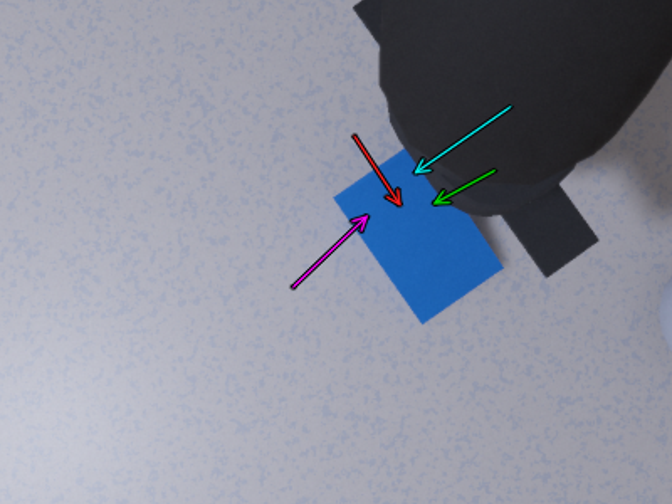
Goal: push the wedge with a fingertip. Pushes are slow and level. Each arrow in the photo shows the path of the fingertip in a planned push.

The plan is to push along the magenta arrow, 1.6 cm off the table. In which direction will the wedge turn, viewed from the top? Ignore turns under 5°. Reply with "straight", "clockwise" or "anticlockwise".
clockwise
